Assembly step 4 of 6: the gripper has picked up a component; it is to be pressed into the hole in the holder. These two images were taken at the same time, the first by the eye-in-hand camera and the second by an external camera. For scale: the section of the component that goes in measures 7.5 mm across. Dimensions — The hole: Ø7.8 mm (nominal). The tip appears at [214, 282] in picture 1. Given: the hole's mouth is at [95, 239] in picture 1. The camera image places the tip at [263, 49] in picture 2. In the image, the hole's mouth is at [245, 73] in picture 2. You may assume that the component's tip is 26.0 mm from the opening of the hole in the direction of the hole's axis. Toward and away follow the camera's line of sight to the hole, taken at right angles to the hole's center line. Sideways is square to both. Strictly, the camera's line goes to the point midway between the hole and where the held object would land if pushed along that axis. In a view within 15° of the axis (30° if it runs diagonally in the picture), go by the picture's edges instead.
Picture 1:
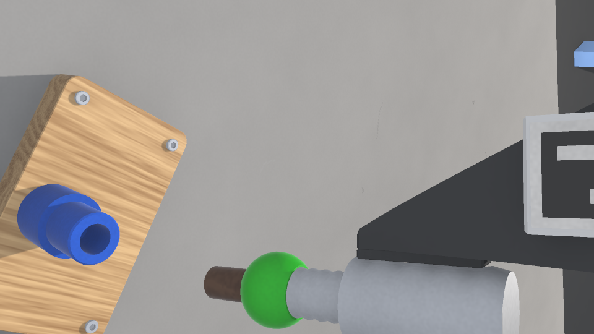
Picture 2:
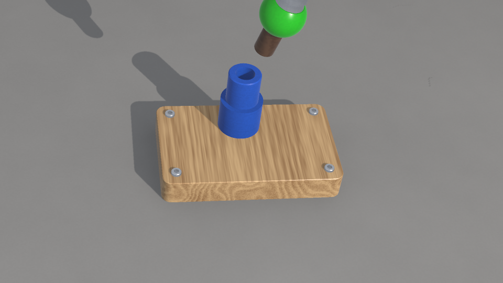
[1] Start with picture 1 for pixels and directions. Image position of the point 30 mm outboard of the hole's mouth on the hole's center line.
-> [162, 276]
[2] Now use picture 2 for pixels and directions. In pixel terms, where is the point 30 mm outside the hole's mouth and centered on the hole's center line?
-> [253, 10]
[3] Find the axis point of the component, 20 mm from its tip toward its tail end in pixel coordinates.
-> [285, 9]
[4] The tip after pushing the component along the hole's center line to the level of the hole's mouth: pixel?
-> [255, 103]
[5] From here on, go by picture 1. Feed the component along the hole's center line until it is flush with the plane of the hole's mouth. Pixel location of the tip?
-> [154, 252]
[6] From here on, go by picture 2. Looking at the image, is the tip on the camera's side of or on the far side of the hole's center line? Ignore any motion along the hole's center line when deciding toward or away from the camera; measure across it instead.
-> camera's side
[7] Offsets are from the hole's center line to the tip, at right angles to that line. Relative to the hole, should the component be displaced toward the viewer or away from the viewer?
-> Away from the viewer
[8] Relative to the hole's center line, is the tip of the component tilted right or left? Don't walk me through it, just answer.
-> left
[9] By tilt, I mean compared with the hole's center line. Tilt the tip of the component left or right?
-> Right
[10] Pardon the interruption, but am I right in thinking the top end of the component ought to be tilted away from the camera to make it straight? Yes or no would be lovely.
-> Yes
